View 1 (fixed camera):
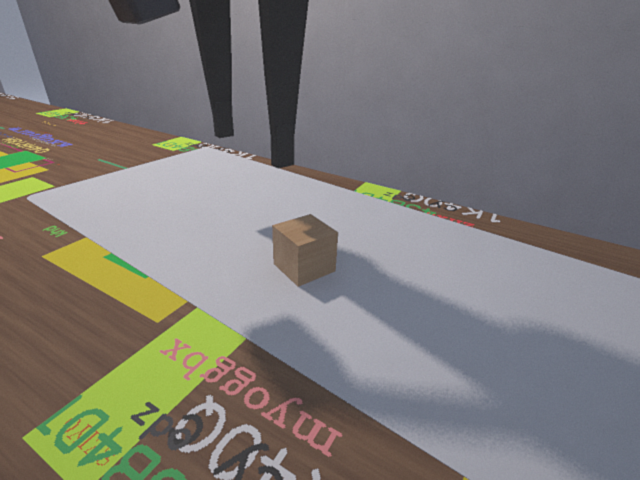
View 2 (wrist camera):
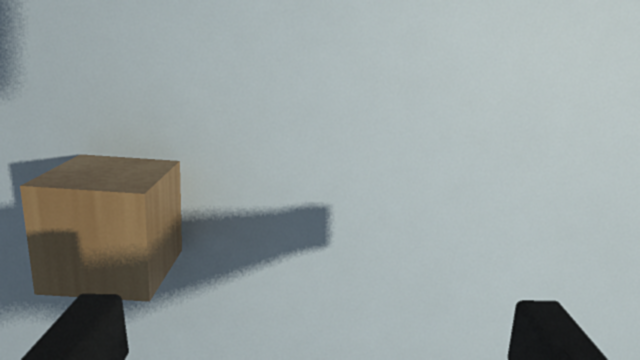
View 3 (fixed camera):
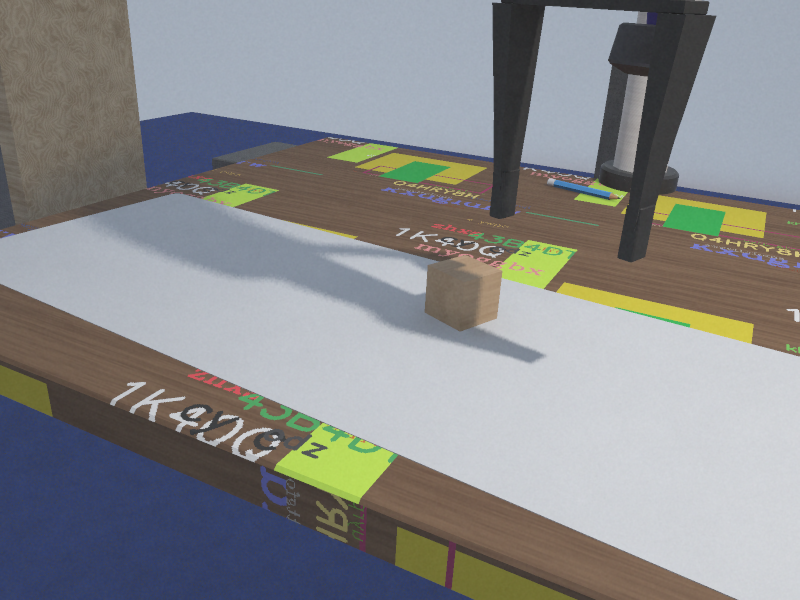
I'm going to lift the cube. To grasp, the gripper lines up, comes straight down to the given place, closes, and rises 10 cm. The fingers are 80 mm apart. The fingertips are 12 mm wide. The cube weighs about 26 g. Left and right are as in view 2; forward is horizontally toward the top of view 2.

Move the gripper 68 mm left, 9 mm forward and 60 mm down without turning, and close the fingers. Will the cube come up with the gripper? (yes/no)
yes

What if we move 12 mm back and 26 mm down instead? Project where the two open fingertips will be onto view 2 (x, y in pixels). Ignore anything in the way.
(170, 306) and (468, 310)

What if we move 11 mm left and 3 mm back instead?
(78, 335) and (458, 340)
